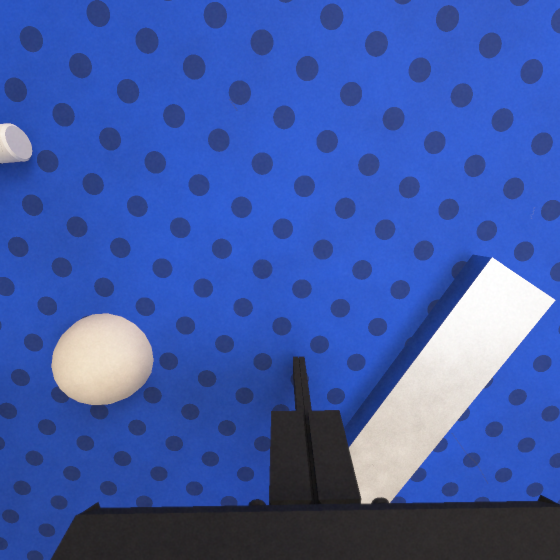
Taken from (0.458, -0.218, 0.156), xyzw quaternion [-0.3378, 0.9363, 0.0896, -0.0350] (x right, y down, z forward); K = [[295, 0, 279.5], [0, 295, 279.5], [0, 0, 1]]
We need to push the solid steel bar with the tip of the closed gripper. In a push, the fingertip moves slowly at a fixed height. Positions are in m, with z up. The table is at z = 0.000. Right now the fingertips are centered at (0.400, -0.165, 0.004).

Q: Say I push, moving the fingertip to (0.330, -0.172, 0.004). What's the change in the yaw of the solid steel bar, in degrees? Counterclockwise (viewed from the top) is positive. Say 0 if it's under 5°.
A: 20
